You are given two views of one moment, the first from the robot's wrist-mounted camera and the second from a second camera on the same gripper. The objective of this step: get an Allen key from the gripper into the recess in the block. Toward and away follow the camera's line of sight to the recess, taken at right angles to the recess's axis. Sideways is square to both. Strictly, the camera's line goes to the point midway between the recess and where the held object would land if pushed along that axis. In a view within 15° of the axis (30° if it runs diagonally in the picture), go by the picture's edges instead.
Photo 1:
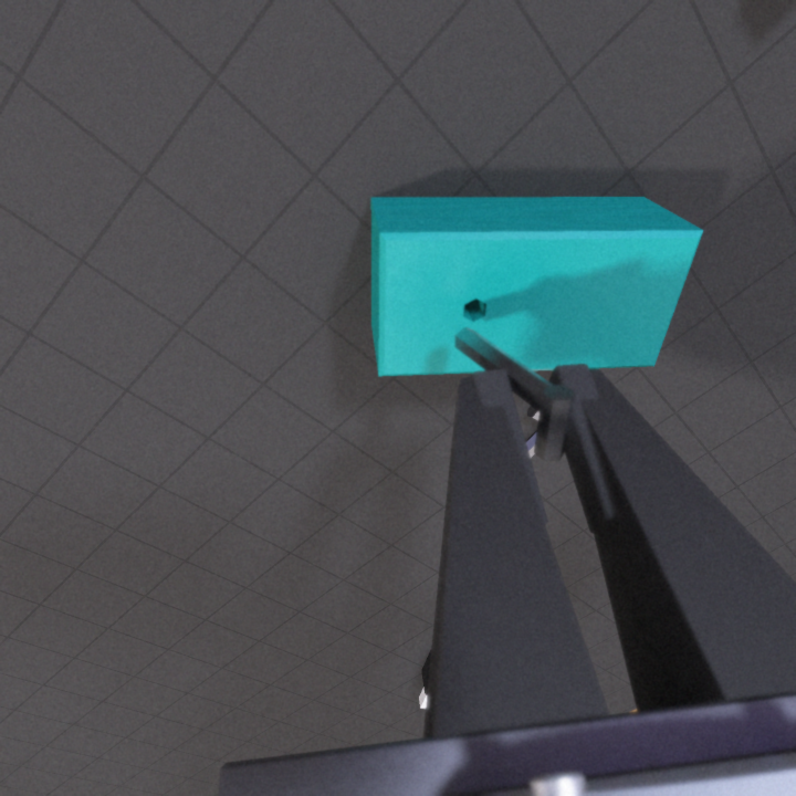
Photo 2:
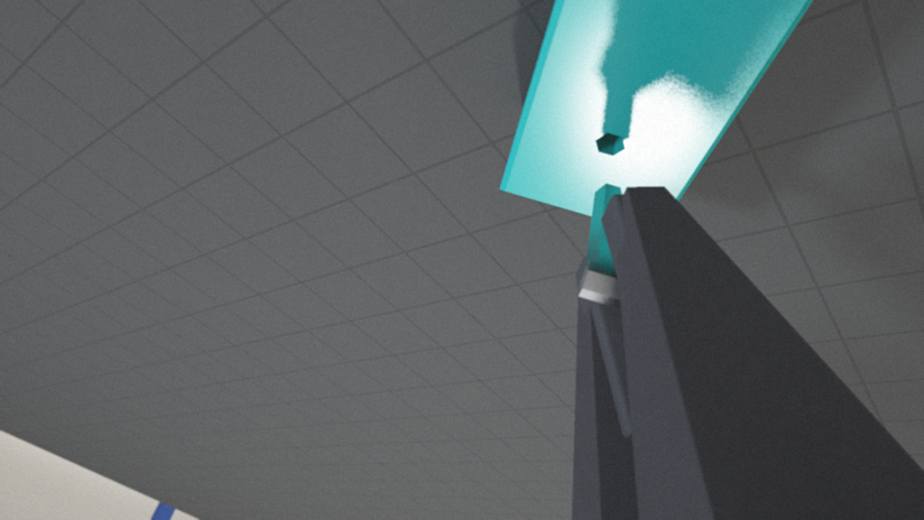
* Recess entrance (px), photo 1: (474, 310)
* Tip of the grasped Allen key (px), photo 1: (463, 337)
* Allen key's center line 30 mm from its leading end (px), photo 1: (555, 404)
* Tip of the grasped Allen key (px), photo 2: (609, 195)
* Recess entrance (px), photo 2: (610, 144)
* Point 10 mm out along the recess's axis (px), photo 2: (604, 181)
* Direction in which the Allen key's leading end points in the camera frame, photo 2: [0.23, -0.52, 0.83]
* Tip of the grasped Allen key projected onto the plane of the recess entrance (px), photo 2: (613, 163)
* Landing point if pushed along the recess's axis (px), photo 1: (455, 319)
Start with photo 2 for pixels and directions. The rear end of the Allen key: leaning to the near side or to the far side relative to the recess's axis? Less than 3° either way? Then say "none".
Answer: Near side
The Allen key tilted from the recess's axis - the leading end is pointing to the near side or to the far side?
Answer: Far side
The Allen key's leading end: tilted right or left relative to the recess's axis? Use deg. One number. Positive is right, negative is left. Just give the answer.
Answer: -1
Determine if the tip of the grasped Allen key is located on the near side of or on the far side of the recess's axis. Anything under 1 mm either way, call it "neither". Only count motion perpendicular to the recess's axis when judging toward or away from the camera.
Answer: Far side
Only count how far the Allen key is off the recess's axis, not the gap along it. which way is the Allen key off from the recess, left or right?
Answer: right
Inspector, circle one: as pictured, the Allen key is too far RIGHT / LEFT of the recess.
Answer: Right
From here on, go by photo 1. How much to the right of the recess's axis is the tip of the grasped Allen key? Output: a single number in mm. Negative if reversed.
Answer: -4.9
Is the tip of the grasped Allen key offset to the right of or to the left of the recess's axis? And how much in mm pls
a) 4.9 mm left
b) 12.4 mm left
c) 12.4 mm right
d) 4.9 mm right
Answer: a
